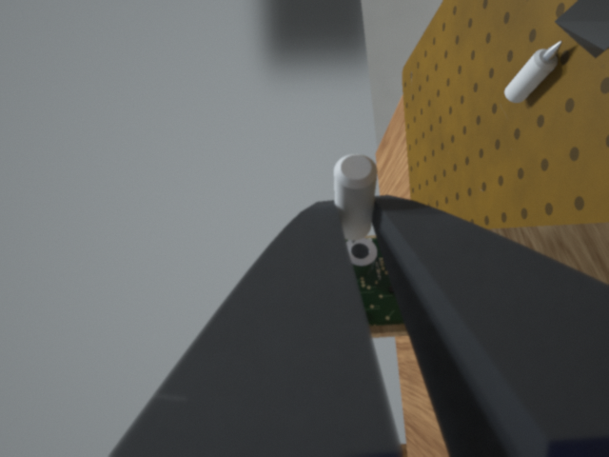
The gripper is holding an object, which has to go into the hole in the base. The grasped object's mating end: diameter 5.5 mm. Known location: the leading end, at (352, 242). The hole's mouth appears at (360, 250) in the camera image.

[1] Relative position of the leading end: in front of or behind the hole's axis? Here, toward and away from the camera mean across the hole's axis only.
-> behind
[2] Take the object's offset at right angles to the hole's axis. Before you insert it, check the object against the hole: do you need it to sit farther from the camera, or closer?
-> Closer
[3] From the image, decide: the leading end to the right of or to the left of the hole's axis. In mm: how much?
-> left, 4 mm
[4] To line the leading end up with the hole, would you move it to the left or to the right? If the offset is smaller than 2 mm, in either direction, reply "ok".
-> right
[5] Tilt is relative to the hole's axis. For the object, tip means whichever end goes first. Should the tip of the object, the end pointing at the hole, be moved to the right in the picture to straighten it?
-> No
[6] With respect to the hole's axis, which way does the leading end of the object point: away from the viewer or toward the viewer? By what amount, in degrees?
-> away, 6.7°
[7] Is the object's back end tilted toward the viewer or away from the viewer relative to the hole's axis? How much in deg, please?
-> toward, 6.7°
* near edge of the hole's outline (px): (358, 258)
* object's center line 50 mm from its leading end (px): (355, 168)
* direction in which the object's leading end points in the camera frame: [0.08, 0.49, 0.87]
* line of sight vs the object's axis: 27.3°
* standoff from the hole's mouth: 2 mm
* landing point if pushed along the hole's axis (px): (352, 245)
